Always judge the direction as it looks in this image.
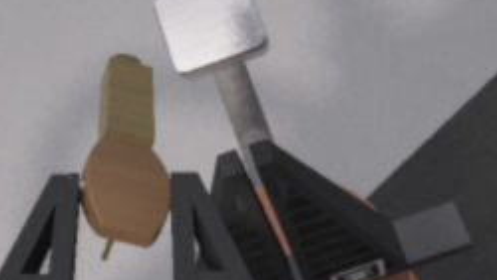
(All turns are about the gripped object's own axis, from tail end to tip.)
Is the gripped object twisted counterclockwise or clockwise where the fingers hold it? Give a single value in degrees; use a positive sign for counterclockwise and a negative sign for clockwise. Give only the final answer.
-18

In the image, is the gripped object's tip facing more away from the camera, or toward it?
away
